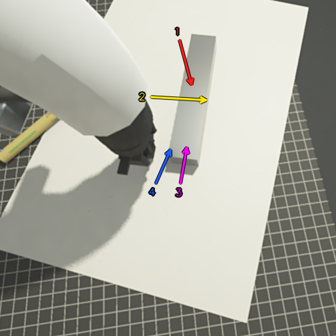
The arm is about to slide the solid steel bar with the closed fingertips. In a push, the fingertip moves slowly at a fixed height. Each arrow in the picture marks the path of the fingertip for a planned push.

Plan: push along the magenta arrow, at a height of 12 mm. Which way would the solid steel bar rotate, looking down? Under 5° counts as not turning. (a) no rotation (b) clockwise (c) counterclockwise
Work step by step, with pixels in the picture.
The push goes from [180, 183] to [186, 147].
In the picture, it goes mostly up.
The center of mass is at [194, 96].
The push's line passes through the center of mass.
Pushing up, through the center of mass, slides it with almost no turn.
Answer: a
